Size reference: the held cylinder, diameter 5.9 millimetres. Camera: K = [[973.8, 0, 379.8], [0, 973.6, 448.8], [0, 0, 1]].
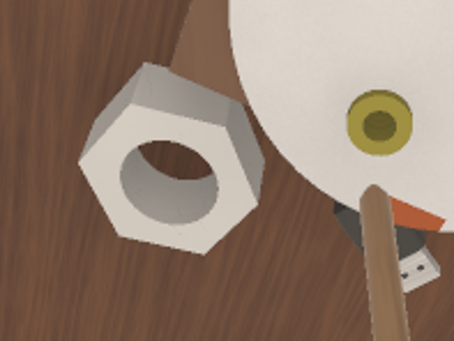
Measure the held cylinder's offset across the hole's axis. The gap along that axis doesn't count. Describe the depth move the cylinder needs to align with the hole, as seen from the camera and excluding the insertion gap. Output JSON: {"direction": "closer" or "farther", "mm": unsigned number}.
{"direction": "farther", "mm": 1}
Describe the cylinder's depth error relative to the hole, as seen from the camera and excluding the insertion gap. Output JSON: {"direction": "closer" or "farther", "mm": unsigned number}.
{"direction": "closer", "mm": 1}
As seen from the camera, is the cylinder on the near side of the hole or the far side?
near
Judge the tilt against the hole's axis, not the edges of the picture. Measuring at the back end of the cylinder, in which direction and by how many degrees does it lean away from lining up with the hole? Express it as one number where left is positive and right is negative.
-5°
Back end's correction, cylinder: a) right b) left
b
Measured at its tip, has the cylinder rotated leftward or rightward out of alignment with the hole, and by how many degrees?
Leftward, 5°
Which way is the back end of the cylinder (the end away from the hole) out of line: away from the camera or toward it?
Away from the camera
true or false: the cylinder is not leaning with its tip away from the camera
true
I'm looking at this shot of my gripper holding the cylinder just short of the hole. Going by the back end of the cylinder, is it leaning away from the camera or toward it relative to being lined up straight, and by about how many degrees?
Away from the camera, 3°
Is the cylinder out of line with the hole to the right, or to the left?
left
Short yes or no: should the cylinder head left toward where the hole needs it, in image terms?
No
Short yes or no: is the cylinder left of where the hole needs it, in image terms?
Yes
